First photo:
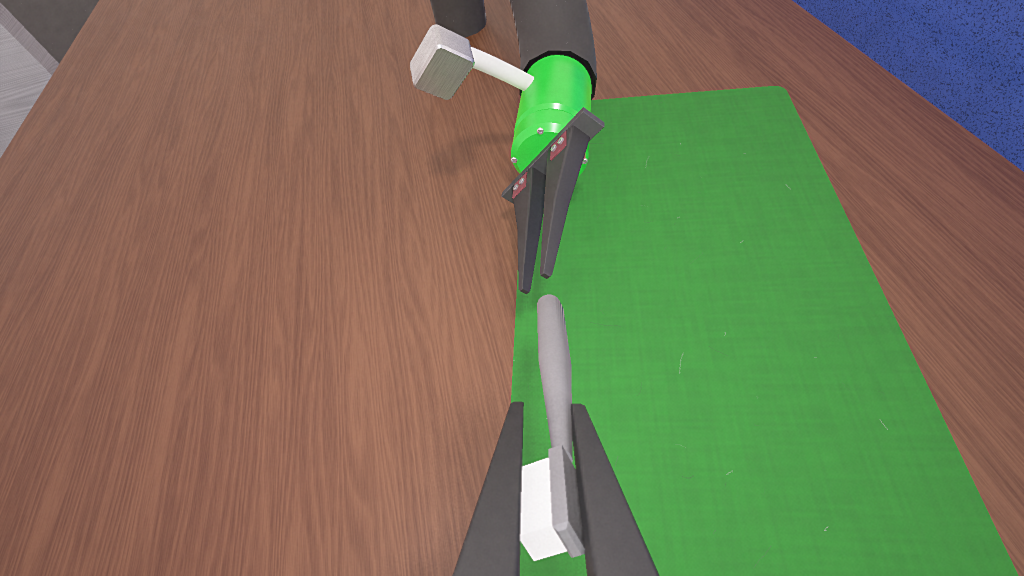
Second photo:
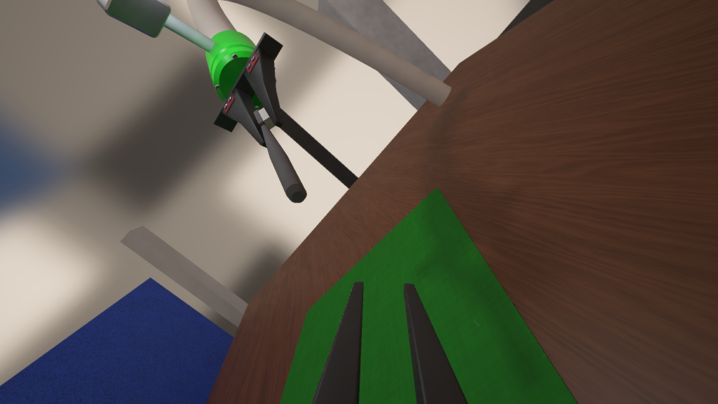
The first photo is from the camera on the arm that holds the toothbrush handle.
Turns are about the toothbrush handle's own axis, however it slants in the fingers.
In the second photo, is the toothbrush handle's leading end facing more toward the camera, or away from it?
toward
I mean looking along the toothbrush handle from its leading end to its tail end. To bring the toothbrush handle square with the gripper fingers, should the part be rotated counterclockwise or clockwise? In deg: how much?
26.4° counterclockwise
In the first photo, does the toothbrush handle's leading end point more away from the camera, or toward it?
away
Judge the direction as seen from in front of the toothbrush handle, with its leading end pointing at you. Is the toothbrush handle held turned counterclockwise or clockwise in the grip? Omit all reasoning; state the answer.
clockwise
